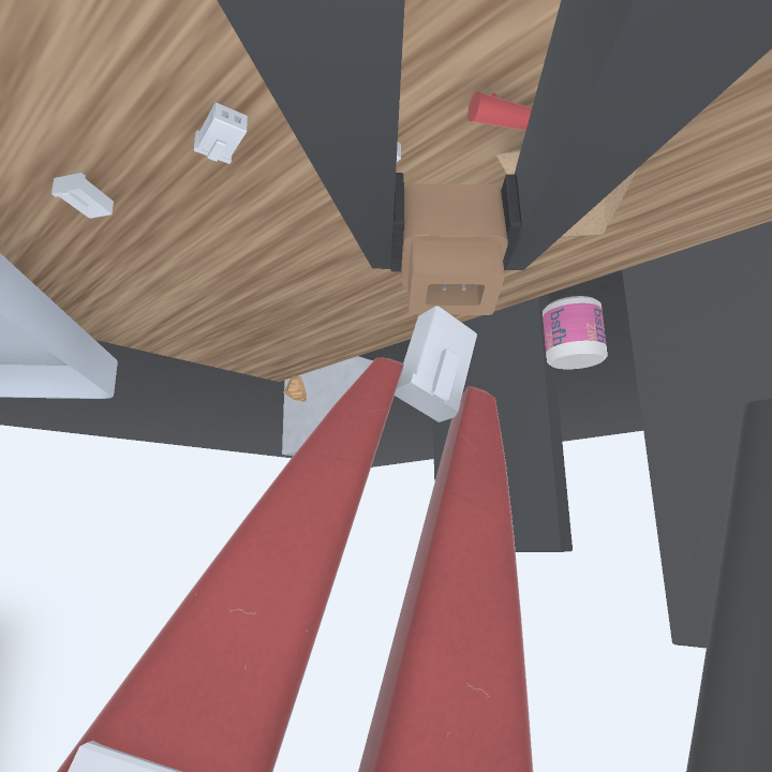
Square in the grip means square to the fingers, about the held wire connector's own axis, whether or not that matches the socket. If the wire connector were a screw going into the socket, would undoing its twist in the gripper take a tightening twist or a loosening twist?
It would take a loosening twist of 26 degrees.
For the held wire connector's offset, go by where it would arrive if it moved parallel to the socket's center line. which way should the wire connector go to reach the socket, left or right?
right
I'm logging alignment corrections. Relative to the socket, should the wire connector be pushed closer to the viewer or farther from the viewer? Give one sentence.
It should be pushed farther from the viewer.
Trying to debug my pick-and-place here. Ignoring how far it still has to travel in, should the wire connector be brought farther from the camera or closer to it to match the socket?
Farther
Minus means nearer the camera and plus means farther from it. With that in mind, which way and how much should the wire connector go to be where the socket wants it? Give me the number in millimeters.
+1.0 mm
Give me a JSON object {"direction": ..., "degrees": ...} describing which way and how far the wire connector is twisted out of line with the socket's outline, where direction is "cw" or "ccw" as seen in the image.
{"direction": "cw", "degrees": 34}
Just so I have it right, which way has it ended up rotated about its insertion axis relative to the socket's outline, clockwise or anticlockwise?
Clockwise
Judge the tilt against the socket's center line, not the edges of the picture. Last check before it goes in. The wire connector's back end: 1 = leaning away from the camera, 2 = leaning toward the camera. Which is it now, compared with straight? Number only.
2
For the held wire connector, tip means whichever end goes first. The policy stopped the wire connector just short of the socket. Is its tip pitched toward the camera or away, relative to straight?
Its tip is pitched away from the camera.
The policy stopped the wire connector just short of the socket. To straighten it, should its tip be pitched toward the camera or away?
Its tip should be pitched toward the camera.
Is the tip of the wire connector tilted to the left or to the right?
The tip is tilted to the right.
